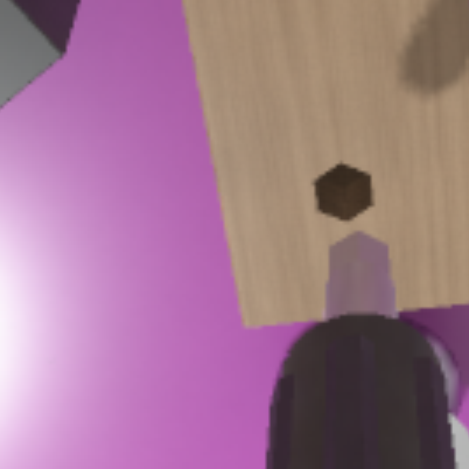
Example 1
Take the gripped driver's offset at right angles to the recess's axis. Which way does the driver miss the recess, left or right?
right
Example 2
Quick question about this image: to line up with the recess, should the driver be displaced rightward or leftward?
It should be displaced leftward.
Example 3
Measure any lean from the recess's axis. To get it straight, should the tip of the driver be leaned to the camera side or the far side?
Lean it 4° to the camera side.
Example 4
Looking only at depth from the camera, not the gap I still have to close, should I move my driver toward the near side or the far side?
Toward the far side.
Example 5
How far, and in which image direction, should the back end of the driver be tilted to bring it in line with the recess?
2° to the right
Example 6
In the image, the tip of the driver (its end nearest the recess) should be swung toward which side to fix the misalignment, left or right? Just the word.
left
